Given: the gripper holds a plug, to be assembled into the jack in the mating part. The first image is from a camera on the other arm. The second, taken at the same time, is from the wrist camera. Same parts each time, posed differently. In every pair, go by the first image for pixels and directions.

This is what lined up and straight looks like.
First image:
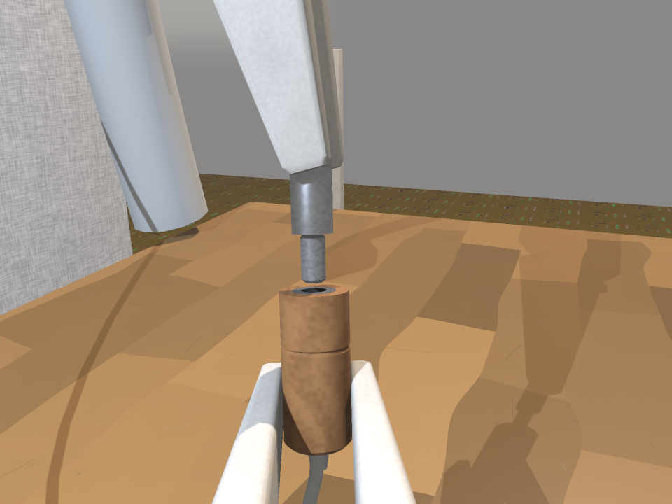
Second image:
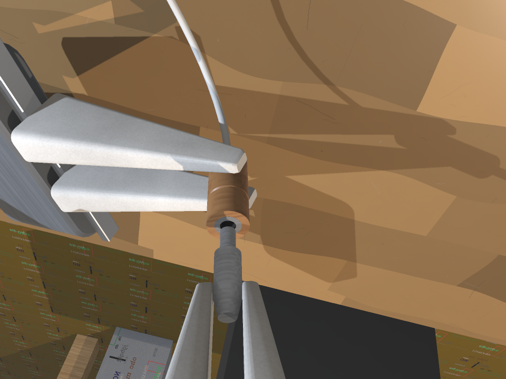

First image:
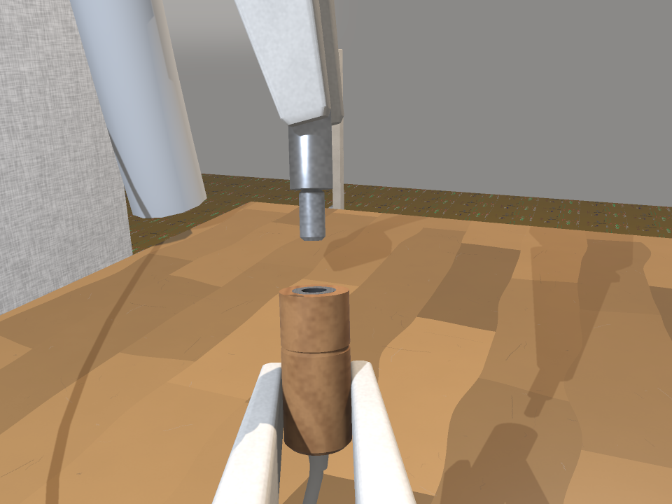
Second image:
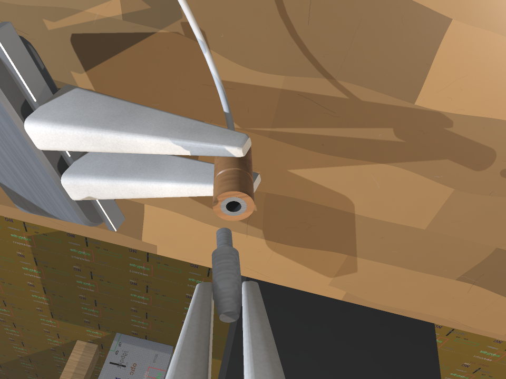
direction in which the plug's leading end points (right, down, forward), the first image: [0.02, 1.00, 0.05]

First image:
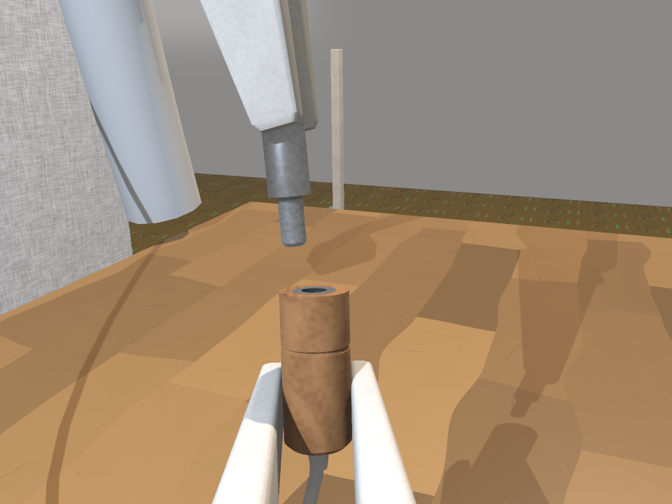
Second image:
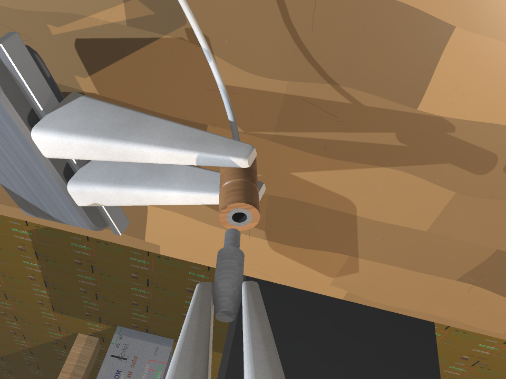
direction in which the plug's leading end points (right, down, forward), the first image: [0.09, 0.98, 0.17]

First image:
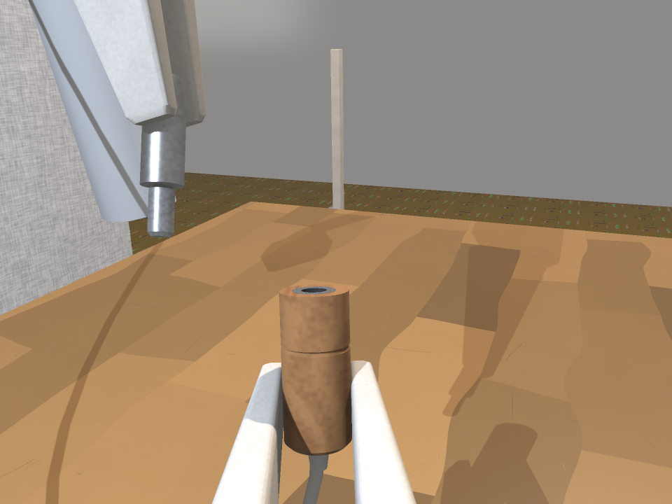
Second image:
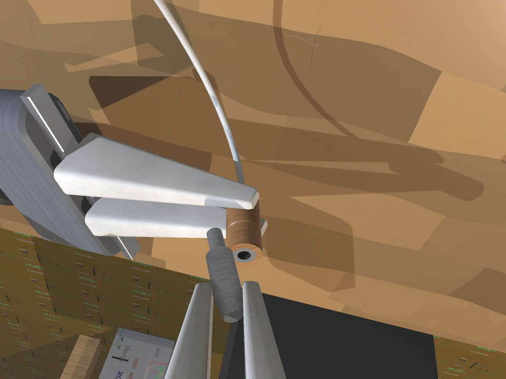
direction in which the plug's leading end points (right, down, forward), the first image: [-0.01, 1.00, -0.08]

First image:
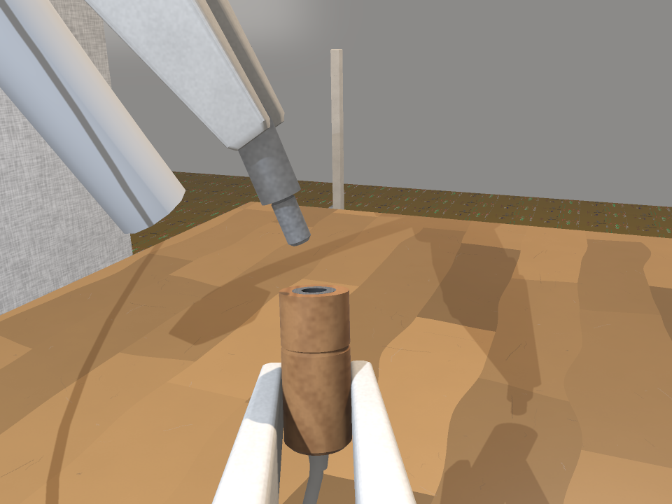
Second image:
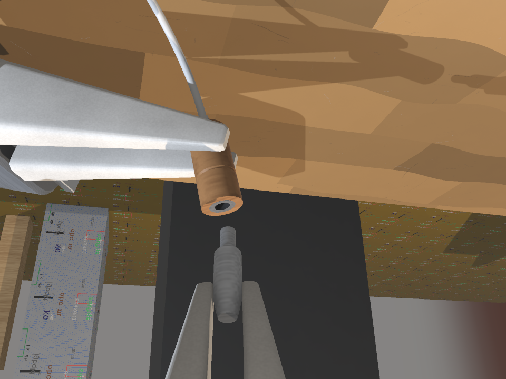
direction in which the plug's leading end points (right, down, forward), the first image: [0.37, 0.90, 0.23]
